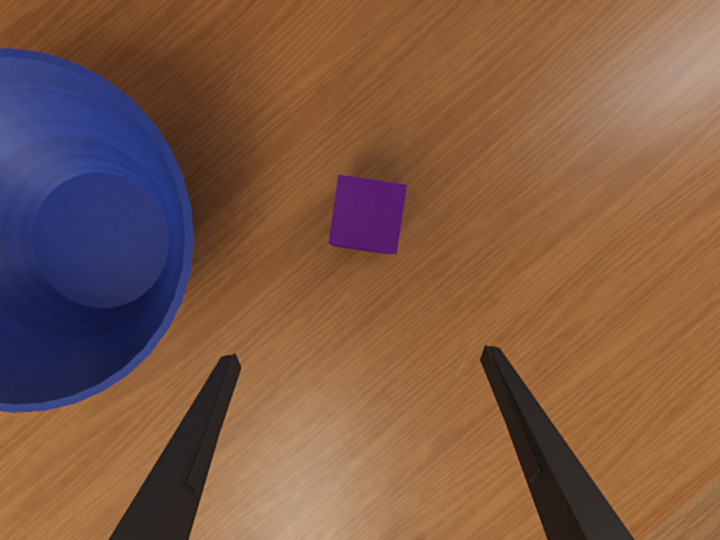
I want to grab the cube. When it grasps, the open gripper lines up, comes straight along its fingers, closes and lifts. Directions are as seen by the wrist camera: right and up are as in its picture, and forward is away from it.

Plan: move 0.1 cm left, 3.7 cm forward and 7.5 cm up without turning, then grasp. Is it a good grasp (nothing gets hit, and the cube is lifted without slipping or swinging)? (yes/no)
yes

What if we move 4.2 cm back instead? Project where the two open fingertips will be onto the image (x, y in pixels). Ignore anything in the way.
(166, 414) and (554, 401)

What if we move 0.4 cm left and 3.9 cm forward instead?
(262, 337) and (443, 331)
